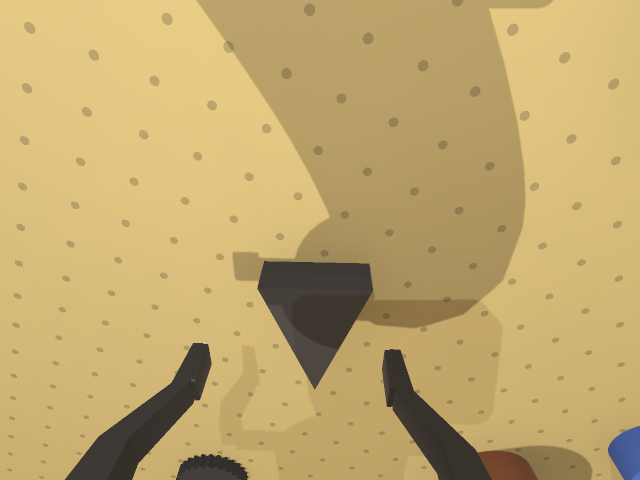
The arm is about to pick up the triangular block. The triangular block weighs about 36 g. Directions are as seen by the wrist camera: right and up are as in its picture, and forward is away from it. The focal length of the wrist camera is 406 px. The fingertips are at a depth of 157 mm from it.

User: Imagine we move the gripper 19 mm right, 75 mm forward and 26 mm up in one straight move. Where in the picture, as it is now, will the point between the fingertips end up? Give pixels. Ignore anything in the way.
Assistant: (337, 274)

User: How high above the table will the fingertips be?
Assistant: -21 mm

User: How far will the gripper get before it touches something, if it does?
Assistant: About 61 mm

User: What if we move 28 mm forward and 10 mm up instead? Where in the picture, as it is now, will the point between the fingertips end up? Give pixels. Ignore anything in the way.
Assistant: (300, 316)
